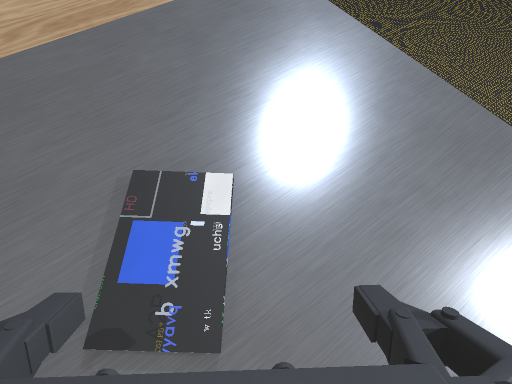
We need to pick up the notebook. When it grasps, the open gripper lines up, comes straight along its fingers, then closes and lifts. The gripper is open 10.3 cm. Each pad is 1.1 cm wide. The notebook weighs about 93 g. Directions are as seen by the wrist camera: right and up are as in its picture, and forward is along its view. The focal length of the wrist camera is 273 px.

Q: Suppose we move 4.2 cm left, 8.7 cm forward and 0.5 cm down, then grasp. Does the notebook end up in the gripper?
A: Yes.

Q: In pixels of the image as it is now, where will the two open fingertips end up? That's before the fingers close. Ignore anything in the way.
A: (103, 261) and (250, 258)
